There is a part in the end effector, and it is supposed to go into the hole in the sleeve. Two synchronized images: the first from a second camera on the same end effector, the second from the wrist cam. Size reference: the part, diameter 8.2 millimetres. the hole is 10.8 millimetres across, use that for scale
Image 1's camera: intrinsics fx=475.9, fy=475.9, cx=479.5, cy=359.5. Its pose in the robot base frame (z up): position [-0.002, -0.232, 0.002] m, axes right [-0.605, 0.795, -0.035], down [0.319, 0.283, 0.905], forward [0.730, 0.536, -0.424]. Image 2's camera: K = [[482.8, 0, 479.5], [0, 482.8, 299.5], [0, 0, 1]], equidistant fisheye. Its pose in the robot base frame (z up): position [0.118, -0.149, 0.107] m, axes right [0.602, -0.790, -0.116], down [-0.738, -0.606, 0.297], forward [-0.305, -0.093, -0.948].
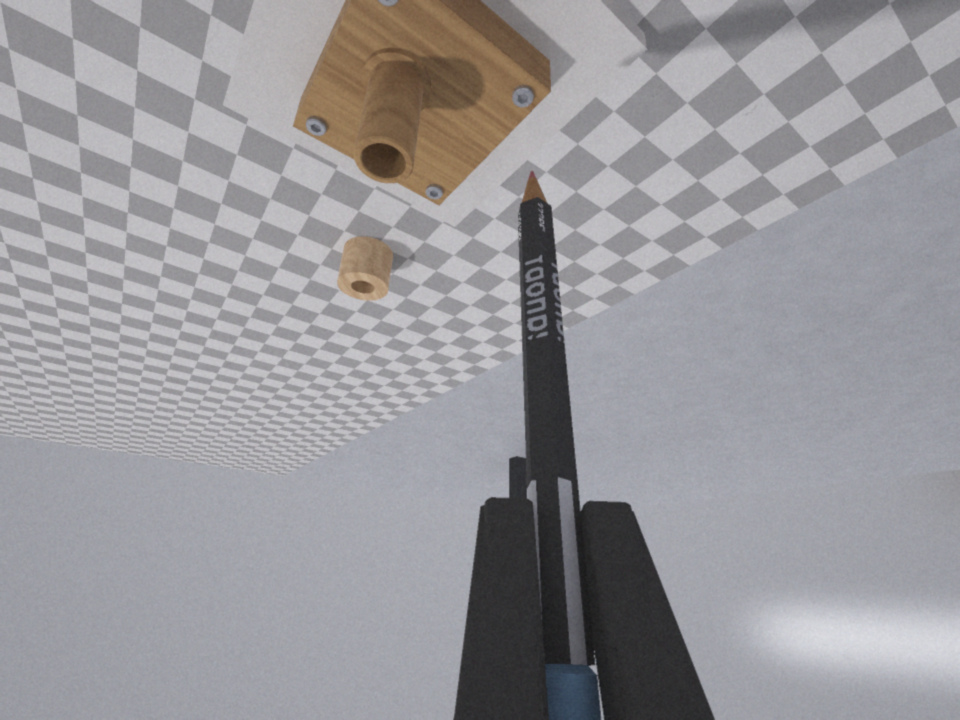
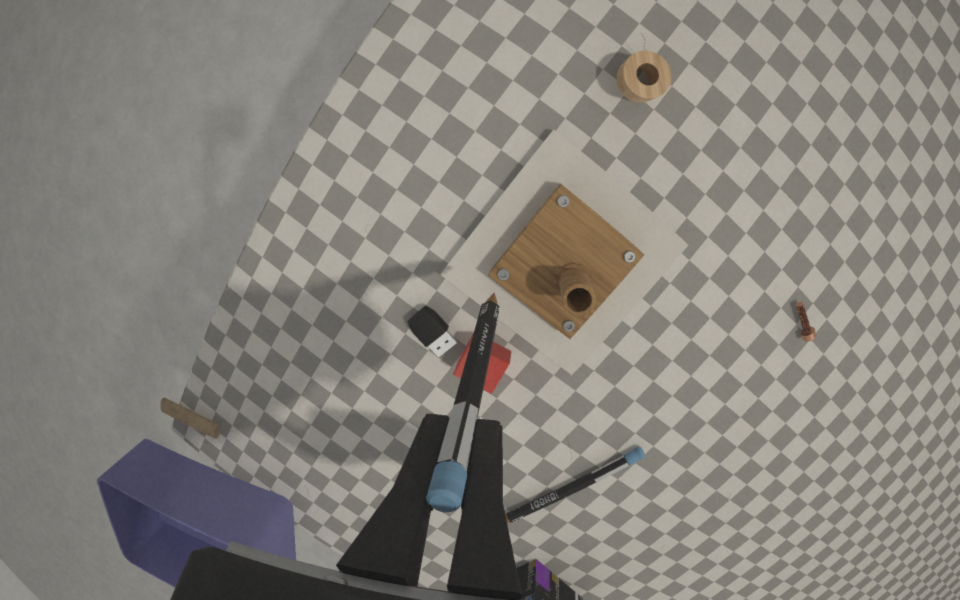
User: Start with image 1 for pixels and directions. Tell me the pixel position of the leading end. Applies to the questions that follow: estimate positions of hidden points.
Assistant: [531, 172]

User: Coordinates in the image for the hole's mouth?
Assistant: [383, 162]

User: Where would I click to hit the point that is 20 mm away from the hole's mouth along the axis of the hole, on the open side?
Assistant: [373, 226]

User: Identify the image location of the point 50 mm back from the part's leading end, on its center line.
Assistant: [542, 334]

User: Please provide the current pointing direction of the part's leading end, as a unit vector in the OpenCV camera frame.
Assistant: [0.02, -0.83, 0.56]

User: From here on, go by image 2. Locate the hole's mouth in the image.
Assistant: [579, 300]

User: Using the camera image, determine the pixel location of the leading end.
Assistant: [493, 293]

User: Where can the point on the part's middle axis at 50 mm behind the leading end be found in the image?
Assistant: [478, 357]

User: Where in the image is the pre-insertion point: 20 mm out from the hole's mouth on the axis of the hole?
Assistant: [583, 315]

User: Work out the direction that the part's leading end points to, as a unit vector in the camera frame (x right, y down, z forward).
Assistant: [0.13, -0.44, 0.89]

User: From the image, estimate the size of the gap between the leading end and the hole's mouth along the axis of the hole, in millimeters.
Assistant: 0.2 mm

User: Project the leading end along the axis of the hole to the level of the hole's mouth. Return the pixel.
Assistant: [494, 293]

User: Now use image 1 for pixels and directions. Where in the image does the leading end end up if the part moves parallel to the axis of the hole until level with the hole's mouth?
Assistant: [531, 171]

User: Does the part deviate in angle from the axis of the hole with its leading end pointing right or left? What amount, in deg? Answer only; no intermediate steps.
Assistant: 0°

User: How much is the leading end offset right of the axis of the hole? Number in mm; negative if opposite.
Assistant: +36.4

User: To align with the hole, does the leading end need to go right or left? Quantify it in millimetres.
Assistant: Left, 36.4 mm

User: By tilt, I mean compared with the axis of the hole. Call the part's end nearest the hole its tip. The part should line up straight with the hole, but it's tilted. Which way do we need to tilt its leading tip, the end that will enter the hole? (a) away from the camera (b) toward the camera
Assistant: b

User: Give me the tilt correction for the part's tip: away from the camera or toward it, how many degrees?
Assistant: Toward the camera, 9°

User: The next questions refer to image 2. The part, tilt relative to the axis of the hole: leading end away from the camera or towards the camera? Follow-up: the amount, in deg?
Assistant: Towards, 9°

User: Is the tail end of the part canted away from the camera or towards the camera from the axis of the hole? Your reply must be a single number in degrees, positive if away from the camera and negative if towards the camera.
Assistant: +9
